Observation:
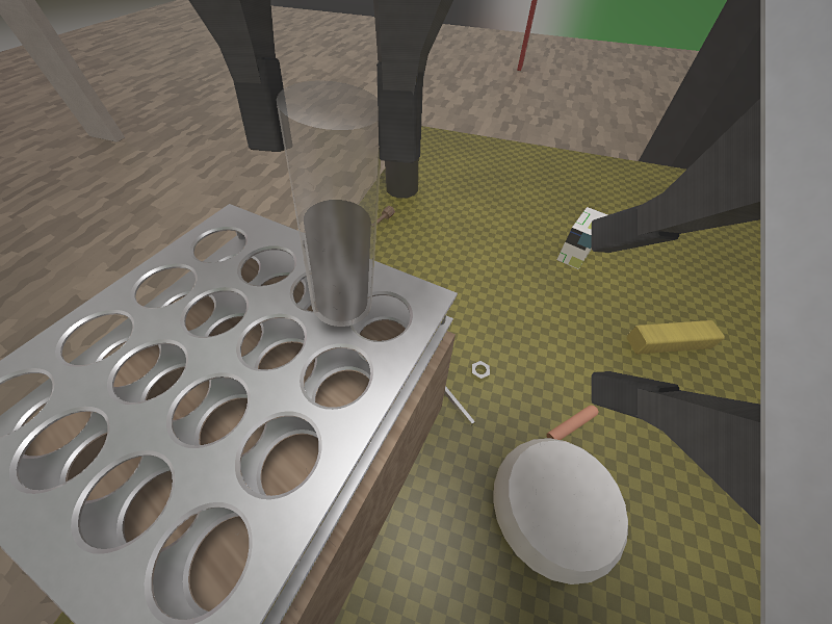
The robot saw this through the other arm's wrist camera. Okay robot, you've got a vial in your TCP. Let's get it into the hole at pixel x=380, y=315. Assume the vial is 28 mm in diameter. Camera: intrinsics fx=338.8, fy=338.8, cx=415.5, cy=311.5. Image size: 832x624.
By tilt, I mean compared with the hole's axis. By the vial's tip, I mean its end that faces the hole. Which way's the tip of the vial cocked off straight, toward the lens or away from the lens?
Away

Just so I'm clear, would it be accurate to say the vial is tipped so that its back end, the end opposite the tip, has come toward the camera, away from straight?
Yes

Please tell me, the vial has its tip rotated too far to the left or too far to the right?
Too far to the left.

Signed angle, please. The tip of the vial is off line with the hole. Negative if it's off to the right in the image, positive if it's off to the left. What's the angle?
7°

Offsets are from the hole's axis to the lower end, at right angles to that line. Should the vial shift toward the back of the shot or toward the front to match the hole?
Toward the front

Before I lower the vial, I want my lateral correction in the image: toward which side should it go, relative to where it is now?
The right.

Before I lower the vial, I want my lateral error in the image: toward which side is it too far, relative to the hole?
The left.
